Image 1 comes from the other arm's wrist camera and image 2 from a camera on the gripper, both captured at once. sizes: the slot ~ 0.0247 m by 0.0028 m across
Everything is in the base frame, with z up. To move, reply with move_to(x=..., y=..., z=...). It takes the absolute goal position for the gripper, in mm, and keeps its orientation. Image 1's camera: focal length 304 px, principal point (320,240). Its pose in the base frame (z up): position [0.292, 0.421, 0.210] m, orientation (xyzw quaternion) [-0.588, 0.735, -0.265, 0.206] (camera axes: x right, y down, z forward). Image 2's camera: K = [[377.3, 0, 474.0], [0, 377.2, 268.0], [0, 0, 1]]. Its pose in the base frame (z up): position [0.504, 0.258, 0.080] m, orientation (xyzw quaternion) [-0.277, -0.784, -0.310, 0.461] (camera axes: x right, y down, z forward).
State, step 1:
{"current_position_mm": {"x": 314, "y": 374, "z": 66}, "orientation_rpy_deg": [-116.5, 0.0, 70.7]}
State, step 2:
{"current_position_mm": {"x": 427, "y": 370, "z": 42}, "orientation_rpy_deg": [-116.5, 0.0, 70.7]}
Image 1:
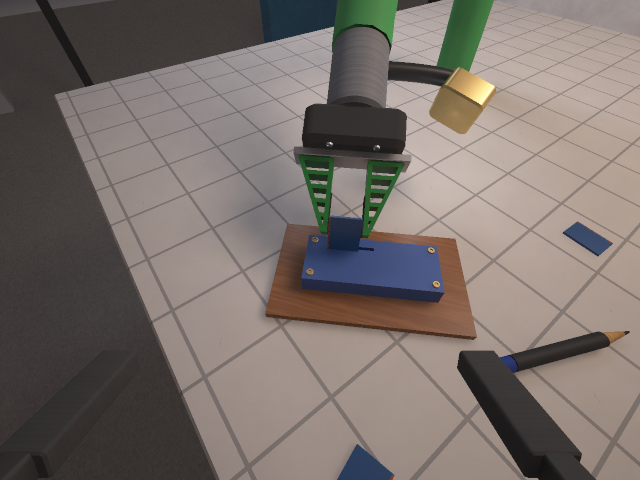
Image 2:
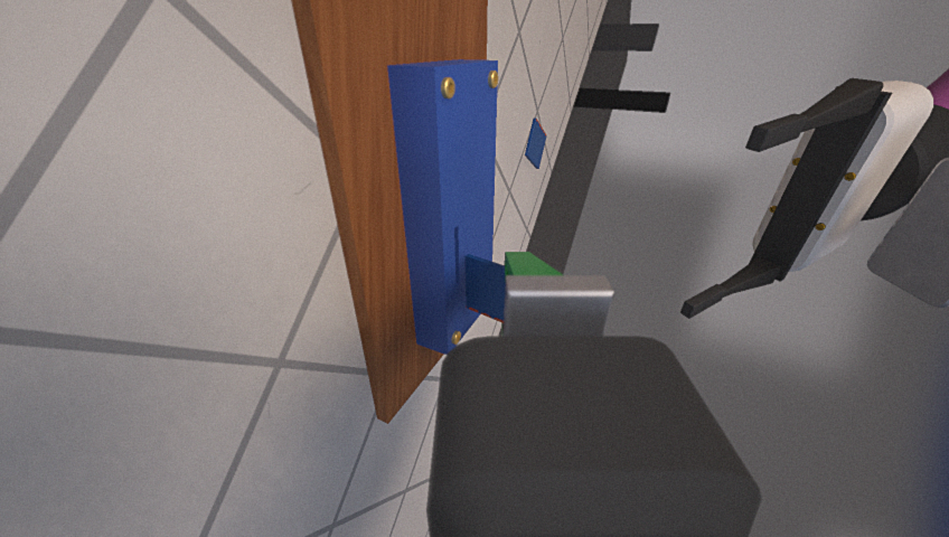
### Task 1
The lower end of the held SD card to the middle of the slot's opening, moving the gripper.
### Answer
move_to(x=427, y=357, z=40)
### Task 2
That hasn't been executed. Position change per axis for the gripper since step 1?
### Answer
{"x": 113, "y": -4, "z": -24}
